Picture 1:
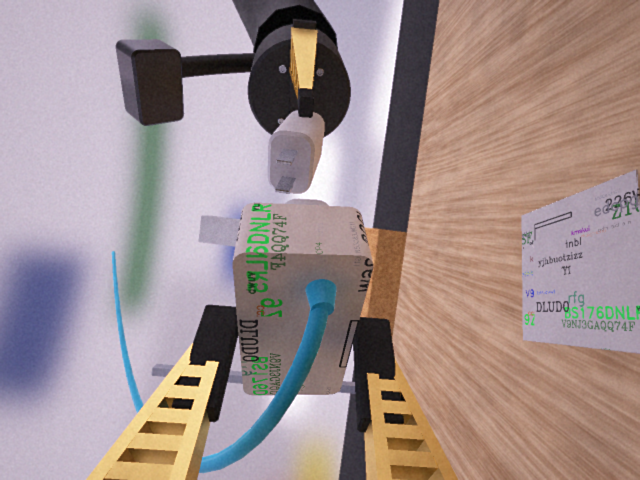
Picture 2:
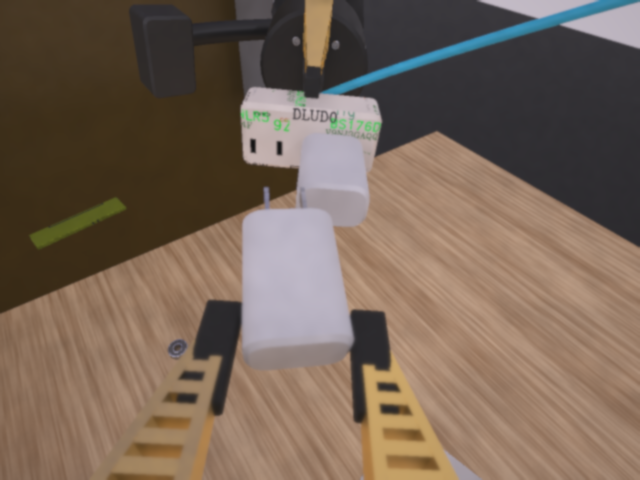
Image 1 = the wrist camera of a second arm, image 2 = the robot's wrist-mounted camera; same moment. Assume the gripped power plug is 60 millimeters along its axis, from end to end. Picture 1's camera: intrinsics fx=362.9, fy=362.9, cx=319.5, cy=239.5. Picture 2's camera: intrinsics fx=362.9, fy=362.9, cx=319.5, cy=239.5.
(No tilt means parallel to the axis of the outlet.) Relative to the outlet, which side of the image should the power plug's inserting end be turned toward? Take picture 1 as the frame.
Right

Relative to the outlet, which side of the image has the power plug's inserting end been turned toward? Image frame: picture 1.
Left

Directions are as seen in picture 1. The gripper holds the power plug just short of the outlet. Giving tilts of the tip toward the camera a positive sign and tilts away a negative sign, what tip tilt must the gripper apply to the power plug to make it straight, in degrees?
-10°

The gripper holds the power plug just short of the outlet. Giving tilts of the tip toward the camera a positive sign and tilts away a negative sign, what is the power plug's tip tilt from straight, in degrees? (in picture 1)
+10°

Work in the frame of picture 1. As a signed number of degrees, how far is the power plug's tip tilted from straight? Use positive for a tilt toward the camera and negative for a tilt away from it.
+10°

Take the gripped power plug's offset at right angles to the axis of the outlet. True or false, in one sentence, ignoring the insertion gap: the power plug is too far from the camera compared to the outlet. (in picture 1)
True, it is too far from the camera.

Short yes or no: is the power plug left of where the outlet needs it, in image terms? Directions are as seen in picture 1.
Yes

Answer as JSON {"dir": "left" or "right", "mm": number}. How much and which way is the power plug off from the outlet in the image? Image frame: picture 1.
{"dir": "left", "mm": 11.0}

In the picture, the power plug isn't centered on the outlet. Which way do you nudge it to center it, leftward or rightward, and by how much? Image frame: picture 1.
Rightward, 11.0 mm
